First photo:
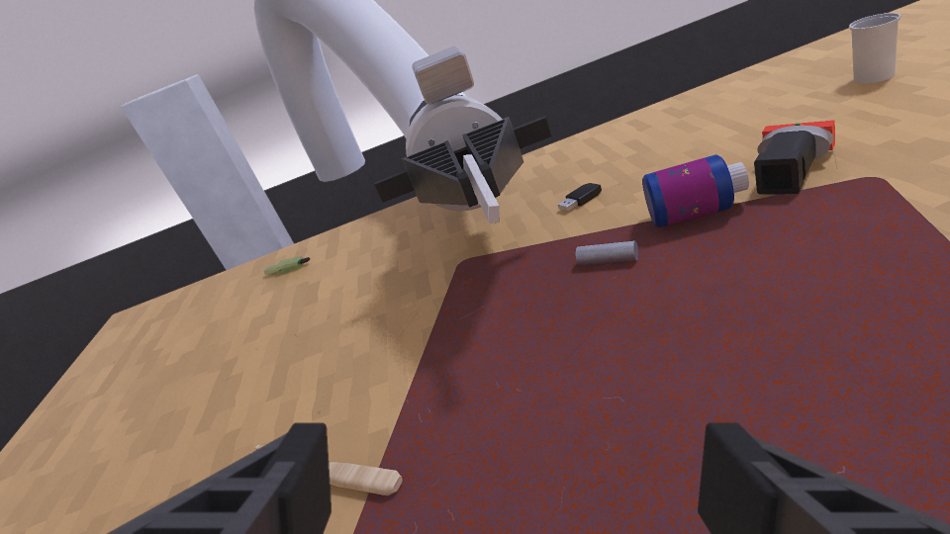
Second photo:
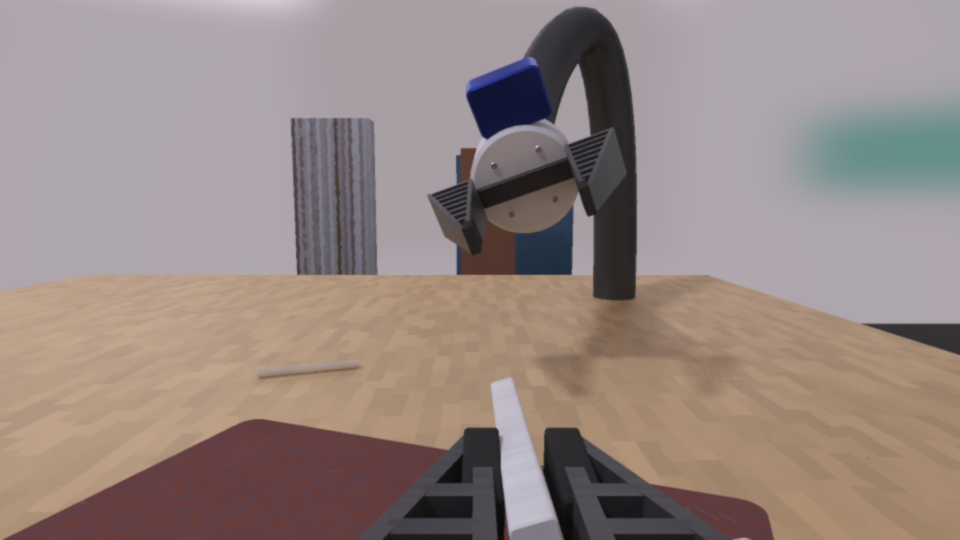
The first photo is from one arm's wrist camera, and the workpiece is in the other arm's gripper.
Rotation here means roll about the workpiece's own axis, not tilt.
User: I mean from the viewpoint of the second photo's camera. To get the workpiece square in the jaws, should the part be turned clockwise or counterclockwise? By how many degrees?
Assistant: 16° clockwise

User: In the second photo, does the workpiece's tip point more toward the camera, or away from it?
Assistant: Away

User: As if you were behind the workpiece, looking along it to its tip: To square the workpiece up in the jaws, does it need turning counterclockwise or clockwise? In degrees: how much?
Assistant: 16° clockwise

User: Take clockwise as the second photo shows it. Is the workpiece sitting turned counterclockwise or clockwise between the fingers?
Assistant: Counterclockwise

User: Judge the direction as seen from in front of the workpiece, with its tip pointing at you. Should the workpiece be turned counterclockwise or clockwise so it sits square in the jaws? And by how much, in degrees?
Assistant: 16° counterclockwise
